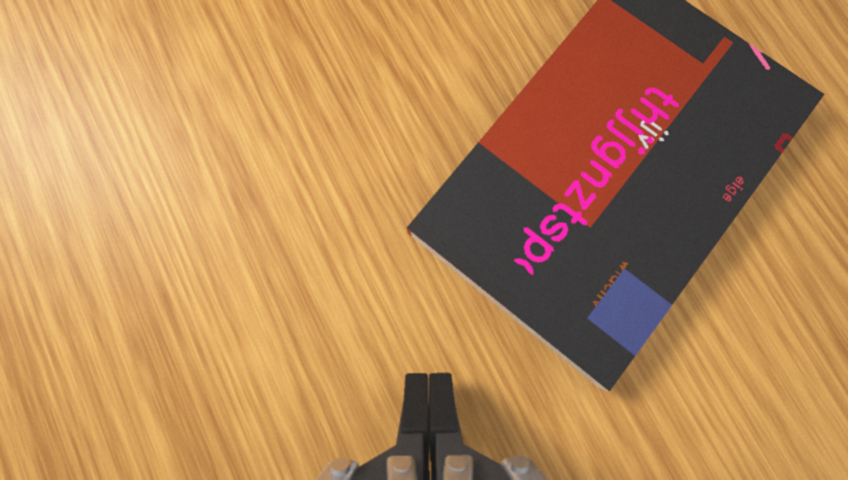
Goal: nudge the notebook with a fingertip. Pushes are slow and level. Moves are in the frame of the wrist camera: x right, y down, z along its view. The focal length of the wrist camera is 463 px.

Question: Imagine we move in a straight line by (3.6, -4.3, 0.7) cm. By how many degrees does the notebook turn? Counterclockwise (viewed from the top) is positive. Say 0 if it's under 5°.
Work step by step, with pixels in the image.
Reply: The push goes from (428, 400) to (530, 272).
In the image, it goes mostly up.
The center of mass is at (613, 164).
The push's line passes through the center of mass.
Pushing up, through the center of mass, slides it with almost no turn.
Answer: 0
